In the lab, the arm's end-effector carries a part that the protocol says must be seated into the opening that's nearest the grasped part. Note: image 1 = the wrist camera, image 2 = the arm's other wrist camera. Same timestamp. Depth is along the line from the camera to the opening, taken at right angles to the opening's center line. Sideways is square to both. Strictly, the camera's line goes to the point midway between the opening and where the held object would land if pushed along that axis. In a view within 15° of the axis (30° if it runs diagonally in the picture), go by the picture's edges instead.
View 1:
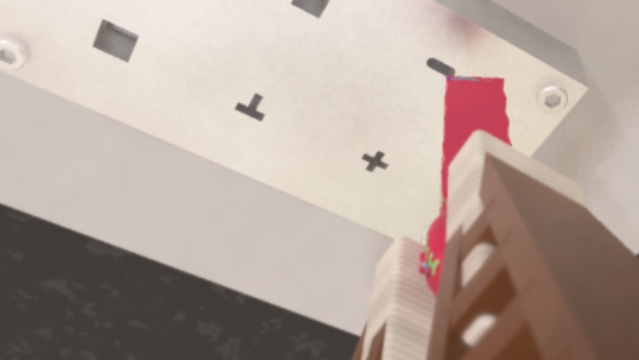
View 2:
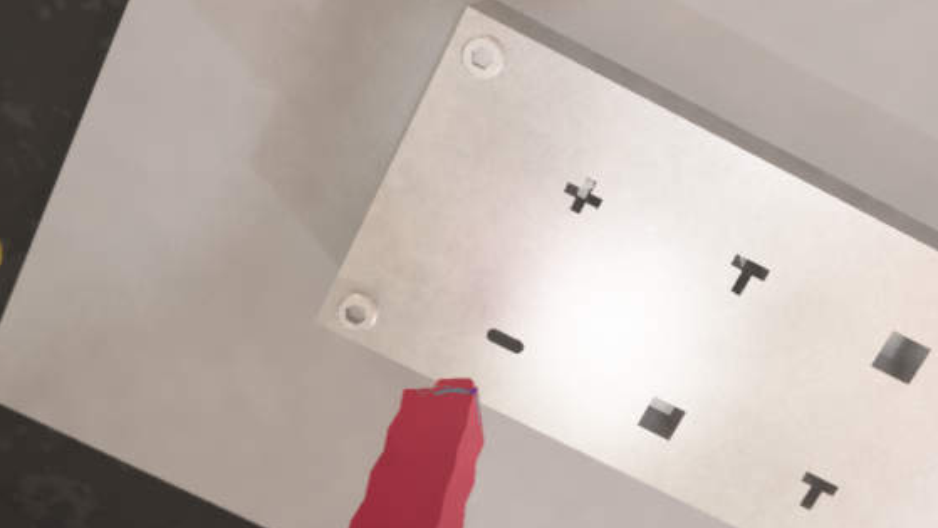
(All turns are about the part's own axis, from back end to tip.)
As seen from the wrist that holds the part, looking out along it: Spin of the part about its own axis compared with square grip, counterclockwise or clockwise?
Counterclockwise
